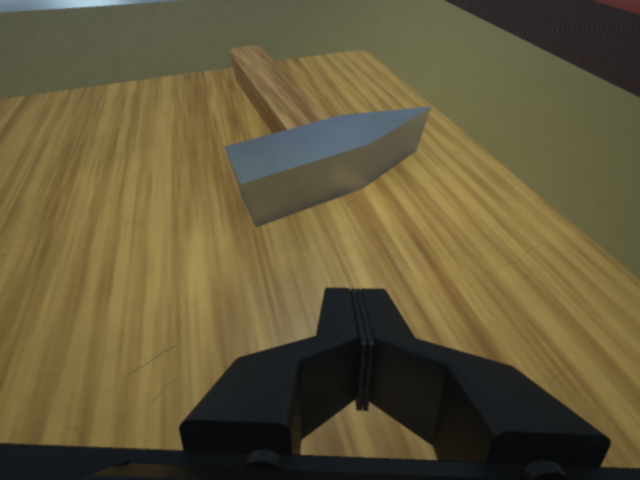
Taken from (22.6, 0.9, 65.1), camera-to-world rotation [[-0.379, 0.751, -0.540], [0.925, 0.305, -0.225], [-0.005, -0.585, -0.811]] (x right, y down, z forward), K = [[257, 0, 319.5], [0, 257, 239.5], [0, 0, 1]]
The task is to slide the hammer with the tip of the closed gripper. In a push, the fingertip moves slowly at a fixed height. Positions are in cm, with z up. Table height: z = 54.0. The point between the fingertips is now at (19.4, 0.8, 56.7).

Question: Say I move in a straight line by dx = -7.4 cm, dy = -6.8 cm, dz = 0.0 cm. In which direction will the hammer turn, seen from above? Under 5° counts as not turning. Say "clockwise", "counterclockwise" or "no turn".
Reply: clockwise

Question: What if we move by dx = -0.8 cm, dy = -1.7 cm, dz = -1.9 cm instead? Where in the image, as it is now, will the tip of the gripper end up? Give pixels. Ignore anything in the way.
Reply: (316, 299)

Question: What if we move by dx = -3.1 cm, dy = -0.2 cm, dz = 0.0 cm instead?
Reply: (372, 241)
